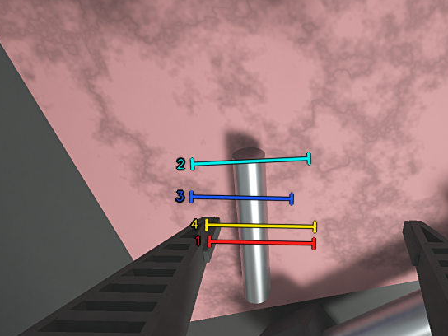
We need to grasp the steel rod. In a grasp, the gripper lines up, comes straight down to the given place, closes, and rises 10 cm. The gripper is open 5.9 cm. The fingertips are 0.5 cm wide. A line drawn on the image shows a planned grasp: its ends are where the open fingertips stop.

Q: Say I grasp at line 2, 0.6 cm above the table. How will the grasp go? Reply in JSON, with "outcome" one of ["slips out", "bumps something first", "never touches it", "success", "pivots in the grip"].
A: {"outcome": "success"}
